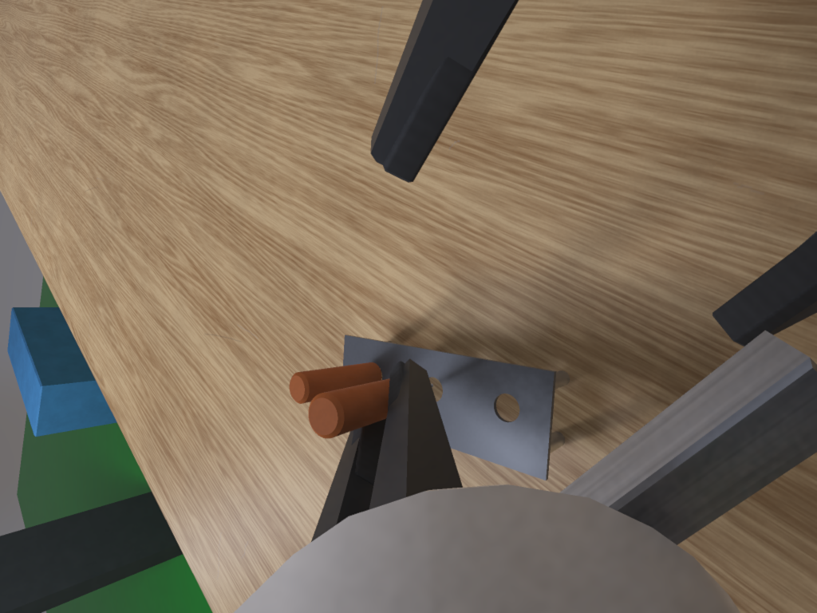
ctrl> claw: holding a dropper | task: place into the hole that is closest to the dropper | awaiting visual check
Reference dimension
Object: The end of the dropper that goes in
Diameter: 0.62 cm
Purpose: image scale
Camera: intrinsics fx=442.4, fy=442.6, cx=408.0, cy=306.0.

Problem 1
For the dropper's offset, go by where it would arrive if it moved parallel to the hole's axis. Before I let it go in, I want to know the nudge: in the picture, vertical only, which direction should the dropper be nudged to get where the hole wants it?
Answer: Down
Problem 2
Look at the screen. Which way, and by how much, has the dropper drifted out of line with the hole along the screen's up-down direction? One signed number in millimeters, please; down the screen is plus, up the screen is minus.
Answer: -1.5 mm
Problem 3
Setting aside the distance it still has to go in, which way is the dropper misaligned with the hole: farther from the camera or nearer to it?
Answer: Nearer
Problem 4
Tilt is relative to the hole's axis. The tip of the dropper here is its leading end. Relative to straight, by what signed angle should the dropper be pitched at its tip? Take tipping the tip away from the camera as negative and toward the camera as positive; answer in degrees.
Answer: +11.9°
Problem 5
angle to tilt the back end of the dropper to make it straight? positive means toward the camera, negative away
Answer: -11.9°
